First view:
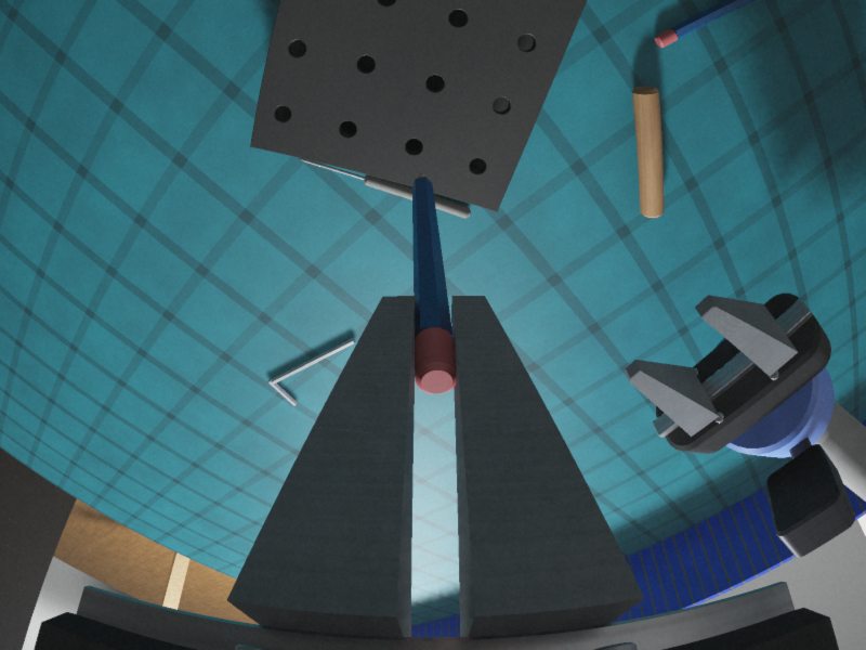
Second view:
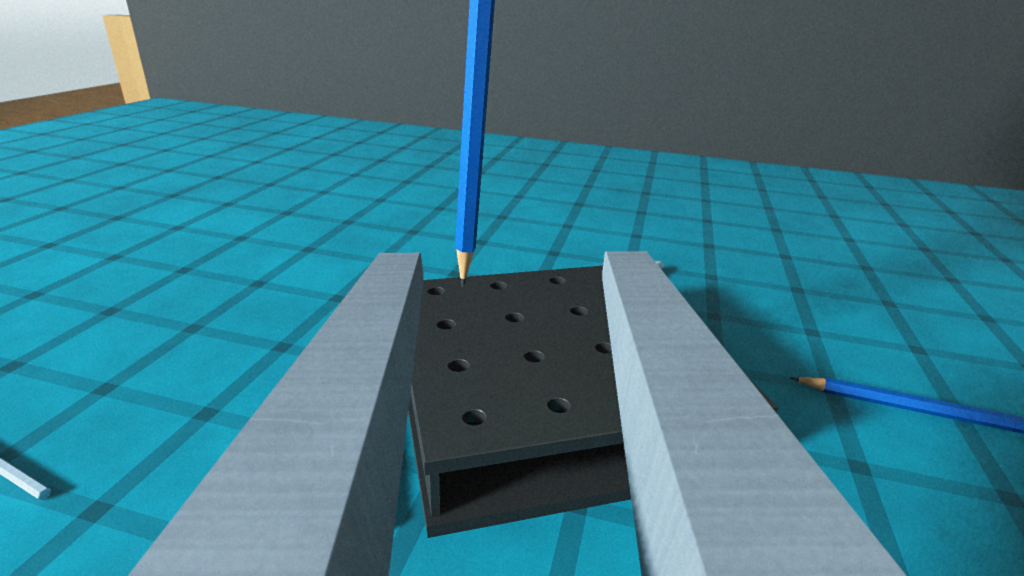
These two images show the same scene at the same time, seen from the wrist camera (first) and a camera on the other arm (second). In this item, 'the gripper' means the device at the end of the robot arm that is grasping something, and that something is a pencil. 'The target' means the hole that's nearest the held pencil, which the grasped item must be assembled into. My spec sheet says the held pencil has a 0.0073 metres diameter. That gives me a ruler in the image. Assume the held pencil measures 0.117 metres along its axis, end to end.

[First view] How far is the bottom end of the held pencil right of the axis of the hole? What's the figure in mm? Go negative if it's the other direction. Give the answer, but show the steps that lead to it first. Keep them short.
Leading end at (421,173), hole at (413,146)
Gap along the axis ≈ 36.6 mm
Pushed straight in, it lands at (421,146)
Its miss has a component of 7.5 px right
Scale that way ≈ 2.21 px/mm
Offset = 7.5 / 2.21 = 3.4 mm
Final answer: 3.4
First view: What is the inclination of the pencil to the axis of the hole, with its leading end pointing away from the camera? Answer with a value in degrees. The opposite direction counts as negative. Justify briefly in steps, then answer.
If it were straight, the pencil would be seen about 20° from end-on
It's seen about 17° from end-on
Its tail end leans 20 - 17 = 3° closer to the camera, so its leading end points farther from the camera
Final answer: 3
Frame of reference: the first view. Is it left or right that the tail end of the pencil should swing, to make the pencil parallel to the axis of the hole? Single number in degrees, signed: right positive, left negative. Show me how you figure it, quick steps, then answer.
Leading end at (421,173)
50 mm back along its center line: (425,223)
If it were straight, that would be at (421,232)
The difference has a component of 3.4 px right
At about 3.46 px/mm, that's 3.4 / 3.46 = 1.0 mm
Its tail end leans asin(1.0 / 50) = 1° that way, so its leading end points left
Final answer: -1
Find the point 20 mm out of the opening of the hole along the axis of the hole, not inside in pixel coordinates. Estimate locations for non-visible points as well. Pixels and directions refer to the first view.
(413,160)
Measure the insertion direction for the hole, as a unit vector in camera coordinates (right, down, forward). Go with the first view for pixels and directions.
[-0.02, -0.62, 0.78]
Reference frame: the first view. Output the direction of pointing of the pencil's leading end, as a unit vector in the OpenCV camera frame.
[-0.04, -0.58, 0.82]
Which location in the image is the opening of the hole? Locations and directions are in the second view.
(458,365)
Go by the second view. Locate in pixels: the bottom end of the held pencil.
(462,286)
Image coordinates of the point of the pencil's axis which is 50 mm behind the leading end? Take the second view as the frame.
(472,148)
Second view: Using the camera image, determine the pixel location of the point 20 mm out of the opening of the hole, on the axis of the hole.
(458,321)
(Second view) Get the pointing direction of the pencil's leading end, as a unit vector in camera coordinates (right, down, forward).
[-0.10, 0.88, 0.46]
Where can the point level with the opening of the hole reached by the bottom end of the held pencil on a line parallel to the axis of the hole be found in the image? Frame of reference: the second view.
(462,369)
